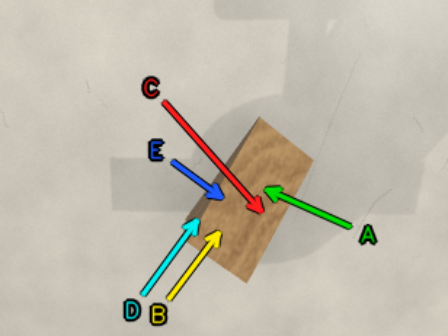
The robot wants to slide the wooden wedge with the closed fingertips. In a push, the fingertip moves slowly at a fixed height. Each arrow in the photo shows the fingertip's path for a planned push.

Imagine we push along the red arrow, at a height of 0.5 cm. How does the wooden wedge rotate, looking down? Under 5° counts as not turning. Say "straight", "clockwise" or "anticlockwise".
clockwise
